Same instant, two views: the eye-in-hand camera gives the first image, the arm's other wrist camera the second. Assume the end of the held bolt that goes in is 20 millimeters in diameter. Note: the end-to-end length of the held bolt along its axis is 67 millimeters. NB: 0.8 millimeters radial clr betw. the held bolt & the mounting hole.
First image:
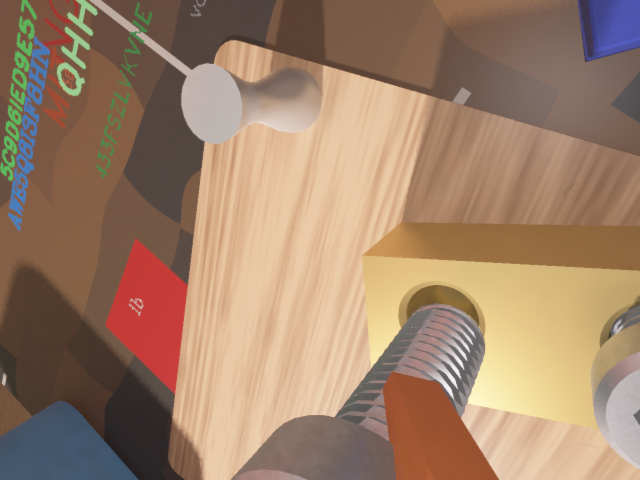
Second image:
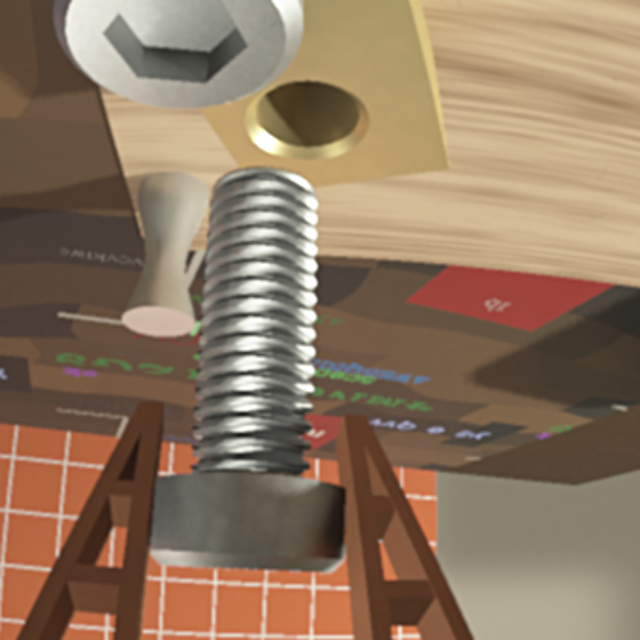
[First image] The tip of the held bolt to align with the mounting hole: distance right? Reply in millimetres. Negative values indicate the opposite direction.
-3
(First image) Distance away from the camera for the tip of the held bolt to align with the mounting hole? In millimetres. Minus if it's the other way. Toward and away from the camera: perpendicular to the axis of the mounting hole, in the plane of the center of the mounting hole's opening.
+8
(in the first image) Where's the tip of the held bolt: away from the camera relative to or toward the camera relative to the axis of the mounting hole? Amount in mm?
Toward, 8 mm
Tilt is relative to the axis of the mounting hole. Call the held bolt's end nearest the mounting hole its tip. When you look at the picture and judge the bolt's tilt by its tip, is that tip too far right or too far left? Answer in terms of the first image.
The tip is too far right.
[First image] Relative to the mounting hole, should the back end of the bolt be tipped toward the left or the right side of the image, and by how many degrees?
Toward the right side, 2.1 degrees
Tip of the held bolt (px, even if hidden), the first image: [444, 339]
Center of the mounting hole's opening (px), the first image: [439, 321]
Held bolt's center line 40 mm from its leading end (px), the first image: [385, 446]
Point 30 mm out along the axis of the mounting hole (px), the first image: [411, 377]
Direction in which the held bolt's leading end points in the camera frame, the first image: [0.49, -0.27, 0.83]
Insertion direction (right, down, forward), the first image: [0.45, -0.29, 0.84]
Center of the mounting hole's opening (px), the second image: [307, 122]
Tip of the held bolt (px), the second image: [263, 193]
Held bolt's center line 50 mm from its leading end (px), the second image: [250, 462]
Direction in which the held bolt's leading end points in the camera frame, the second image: [0.05, -0.98, 0.21]
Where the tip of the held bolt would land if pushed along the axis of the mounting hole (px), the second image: [267, 109]
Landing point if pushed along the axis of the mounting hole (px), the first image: [461, 303]
